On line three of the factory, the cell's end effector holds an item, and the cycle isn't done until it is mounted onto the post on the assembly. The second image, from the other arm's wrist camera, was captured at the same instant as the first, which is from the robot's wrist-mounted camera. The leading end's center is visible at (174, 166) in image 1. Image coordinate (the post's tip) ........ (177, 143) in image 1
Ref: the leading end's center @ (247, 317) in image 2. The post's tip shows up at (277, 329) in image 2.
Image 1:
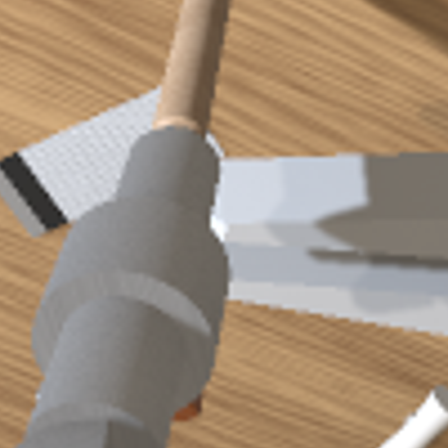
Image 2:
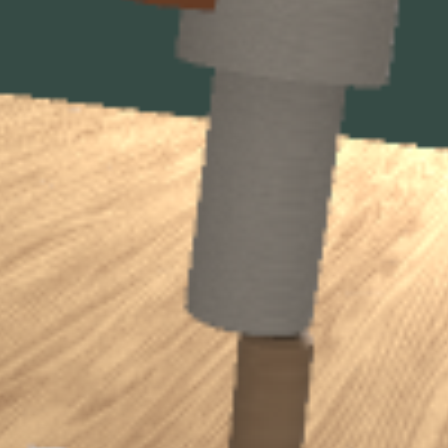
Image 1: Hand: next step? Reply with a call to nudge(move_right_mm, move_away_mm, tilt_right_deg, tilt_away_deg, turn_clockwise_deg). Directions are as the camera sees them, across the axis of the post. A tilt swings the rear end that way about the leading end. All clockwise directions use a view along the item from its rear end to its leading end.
nudge(-0.3, -3.1, 2, 3, 0)
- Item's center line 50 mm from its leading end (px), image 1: (106, 405)
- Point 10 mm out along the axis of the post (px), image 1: (168, 183)
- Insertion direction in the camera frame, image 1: [0.06, -0.53, 0.85]
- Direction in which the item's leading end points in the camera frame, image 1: [0.08, -0.48, 0.87]
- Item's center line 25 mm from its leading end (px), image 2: (282, 66)
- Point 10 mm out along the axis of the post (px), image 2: (286, 232)
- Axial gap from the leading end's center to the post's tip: 1 mm
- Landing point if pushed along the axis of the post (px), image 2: (246, 328)
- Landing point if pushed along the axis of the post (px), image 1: (175, 162)
